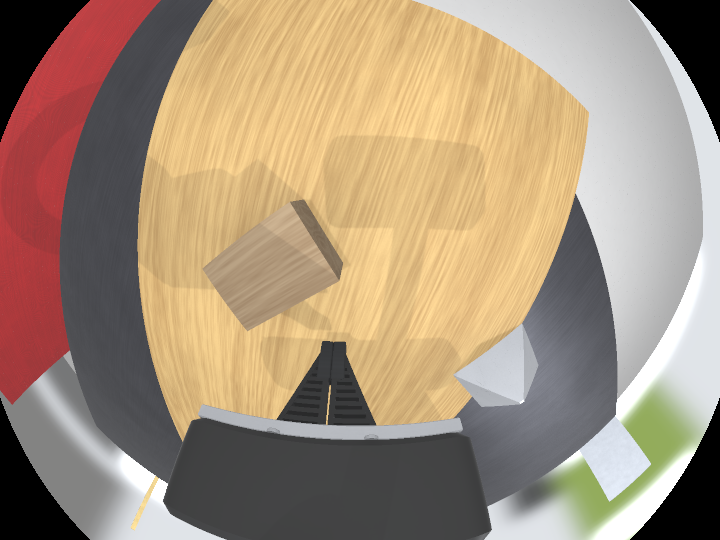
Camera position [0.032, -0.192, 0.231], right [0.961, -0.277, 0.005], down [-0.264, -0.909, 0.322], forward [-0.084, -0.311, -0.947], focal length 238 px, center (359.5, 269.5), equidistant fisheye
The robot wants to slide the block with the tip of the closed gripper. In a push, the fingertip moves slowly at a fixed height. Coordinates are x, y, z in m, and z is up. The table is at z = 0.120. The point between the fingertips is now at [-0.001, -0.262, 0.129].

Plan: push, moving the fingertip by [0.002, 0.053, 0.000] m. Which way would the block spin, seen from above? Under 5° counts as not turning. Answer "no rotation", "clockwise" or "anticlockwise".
anticlockwise
